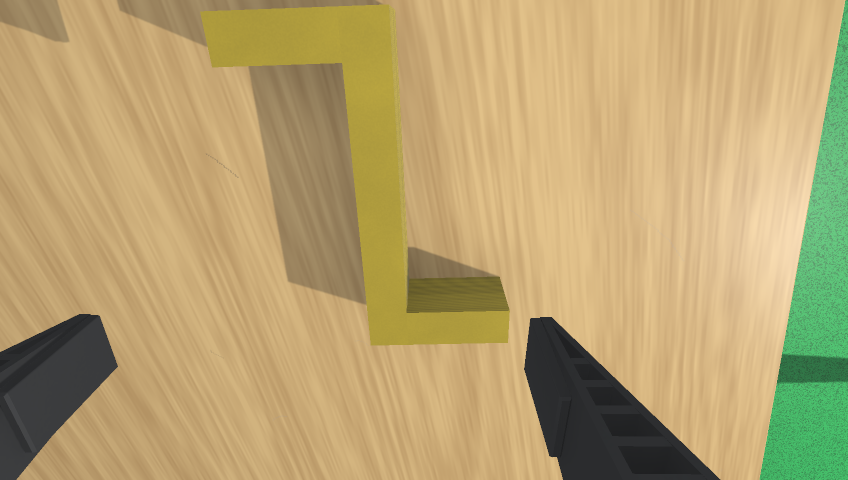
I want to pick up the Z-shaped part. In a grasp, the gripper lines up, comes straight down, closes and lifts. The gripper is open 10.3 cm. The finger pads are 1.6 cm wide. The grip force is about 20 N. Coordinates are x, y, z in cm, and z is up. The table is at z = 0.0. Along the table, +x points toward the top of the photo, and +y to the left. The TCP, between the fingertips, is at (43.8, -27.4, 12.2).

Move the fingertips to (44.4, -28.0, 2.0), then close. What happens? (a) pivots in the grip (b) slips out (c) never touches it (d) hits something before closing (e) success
e

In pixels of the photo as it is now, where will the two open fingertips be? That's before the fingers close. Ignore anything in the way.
(268, 190) and (495, 191)

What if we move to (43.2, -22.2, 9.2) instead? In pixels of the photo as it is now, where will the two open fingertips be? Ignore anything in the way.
(14, 298) and (341, 300)

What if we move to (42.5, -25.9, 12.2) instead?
(71, 383) and (466, 386)

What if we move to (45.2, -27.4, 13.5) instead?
(50, 327) and (545, 331)

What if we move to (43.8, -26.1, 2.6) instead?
(223, 206) and (454, 208)

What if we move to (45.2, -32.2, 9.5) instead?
(321, 244) and (679, 246)

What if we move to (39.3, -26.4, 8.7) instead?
(183, 381) and (467, 383)

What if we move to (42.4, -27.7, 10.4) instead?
(174, 343) and (520, 346)
